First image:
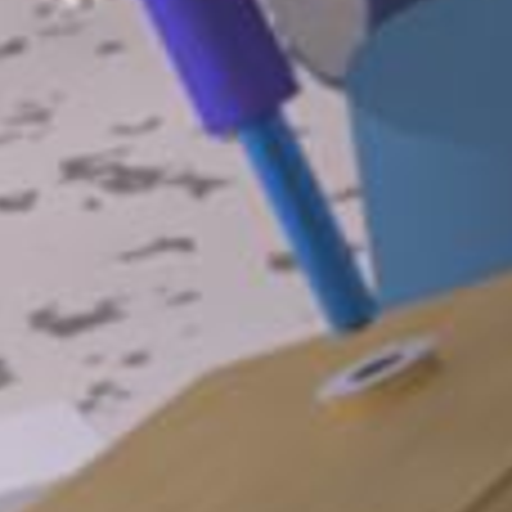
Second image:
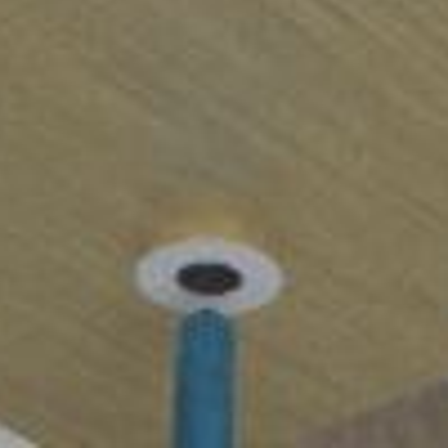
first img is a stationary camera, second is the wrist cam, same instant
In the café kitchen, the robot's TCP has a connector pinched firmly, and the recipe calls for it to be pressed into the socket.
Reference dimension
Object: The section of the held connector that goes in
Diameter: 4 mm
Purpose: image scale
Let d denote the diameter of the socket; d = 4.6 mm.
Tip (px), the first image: (359, 327)
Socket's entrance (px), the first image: (376, 367)
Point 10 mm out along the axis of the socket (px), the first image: (319, 248)
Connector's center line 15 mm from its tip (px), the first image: (272, 148)
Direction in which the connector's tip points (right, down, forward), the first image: [0.43, 0.90, 0.10]
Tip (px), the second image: (207, 320)
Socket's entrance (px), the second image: (209, 278)
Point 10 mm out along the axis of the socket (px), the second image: (204, 404)
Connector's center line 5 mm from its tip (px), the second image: (204, 383)
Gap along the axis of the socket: 0.0033 m
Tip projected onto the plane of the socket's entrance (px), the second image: (209, 279)
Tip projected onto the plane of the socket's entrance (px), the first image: (378, 366)
